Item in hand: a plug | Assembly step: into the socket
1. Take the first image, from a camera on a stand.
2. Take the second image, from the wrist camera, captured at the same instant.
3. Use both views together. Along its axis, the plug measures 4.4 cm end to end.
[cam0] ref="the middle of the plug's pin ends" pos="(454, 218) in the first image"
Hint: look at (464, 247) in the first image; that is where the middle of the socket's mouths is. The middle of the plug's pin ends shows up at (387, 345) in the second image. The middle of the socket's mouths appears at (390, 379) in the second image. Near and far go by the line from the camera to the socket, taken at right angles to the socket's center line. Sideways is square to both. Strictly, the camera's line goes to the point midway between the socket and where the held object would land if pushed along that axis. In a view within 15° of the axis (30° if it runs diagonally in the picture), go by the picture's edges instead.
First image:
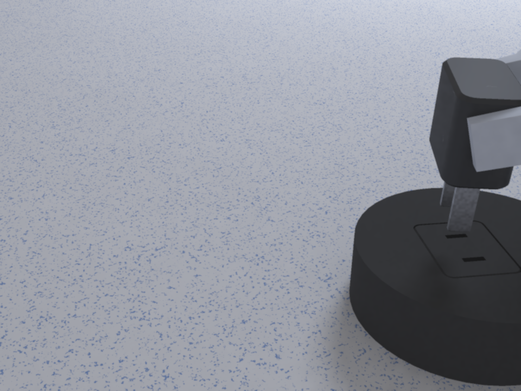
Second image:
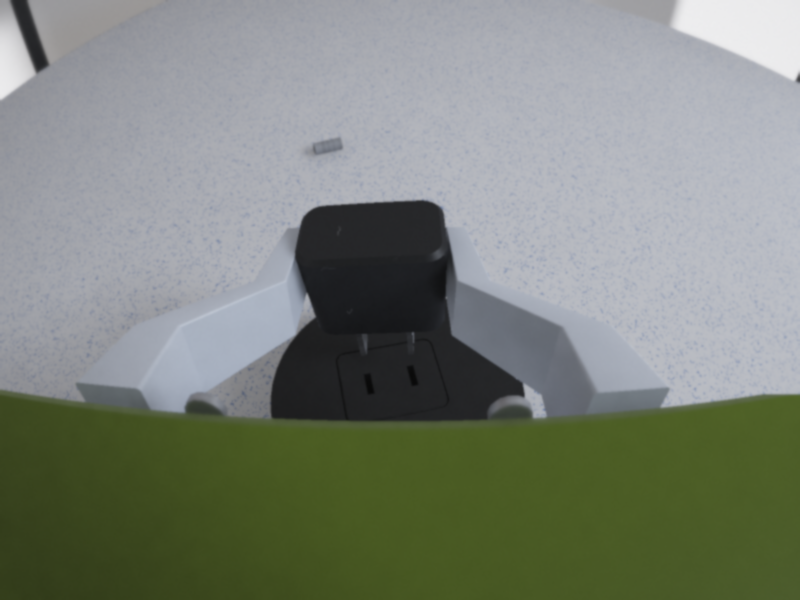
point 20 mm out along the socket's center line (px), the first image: (476, 189)
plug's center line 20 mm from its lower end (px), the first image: (467, 158)
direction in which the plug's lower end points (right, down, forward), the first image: [-0.01, 0.84, 0.54]
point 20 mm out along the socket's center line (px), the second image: (389, 341)
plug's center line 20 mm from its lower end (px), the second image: (380, 301)
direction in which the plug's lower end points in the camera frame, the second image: [0.06, 0.61, 0.79]
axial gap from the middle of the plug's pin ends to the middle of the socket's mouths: 10.5 mm
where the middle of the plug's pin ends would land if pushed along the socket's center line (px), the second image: (388, 365)
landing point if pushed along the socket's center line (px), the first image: (449, 248)
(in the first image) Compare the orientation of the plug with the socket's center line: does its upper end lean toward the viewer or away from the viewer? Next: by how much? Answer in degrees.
3.2° toward
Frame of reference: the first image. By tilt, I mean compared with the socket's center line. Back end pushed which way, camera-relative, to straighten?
Away from the camera.
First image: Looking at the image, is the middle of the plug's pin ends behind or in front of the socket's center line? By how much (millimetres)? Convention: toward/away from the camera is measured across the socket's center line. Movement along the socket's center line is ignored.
2.1 mm in front
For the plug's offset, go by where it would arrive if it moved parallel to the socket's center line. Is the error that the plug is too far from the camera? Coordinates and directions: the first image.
No
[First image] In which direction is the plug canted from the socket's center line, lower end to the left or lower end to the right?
left
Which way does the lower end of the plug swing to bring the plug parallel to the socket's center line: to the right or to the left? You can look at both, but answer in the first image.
right
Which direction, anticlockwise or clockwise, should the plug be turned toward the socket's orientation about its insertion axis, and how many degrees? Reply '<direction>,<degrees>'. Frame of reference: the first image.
anticlockwise,12.4
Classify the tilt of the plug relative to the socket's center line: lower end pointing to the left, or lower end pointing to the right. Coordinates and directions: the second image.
right
